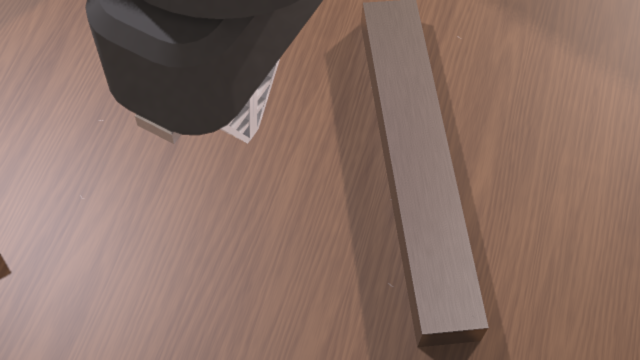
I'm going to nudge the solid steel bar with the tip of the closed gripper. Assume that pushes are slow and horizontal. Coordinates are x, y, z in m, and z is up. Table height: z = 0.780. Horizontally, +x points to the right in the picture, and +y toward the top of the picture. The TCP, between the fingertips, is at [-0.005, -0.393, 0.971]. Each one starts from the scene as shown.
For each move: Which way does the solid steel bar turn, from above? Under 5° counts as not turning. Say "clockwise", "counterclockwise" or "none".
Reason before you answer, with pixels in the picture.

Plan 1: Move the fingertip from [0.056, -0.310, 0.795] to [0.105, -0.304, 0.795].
Center of mass: [416, 156]
Path: [365, 179] to [444, 172]
Looking along the push, its line passes 0.015 m right of the center of mass.
Pushing on the right turns it counterclockwise.
Answer: counterclockwise

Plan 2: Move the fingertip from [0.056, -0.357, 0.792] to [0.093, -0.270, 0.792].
Center of mass: [416, 156]
Path: [366, 251] to [420, 128]
Looking along the push, its line passes 0.004 m left of the center of mass.
That leaves almost no lever to turn it.
Answer: none
